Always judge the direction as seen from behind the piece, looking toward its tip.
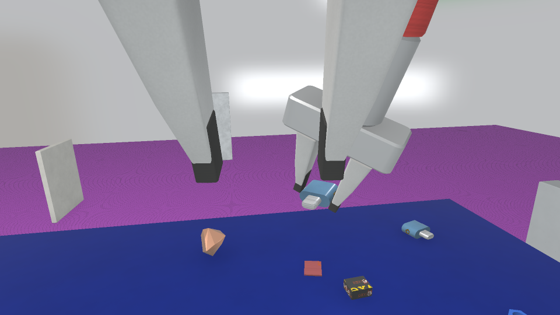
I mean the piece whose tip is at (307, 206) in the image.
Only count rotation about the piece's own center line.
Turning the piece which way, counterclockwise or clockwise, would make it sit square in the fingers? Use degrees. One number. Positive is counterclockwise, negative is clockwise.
+22

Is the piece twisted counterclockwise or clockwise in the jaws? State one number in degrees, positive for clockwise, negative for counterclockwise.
+22

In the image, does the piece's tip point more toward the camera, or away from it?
toward
